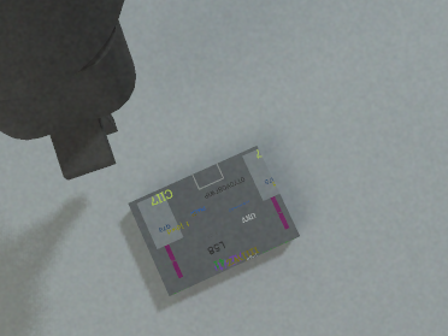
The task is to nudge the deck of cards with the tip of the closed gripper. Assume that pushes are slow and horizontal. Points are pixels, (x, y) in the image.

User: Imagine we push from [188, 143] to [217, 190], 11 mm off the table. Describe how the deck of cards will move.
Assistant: It slides, and turns clockwise by about 10° (seen from above).
